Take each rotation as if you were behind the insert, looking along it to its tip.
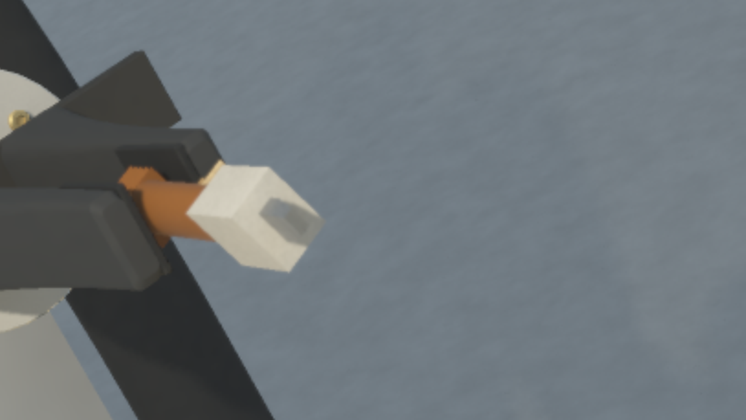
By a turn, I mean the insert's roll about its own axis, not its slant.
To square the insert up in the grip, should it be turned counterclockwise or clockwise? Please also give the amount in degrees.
counterclockwise, 18 deg
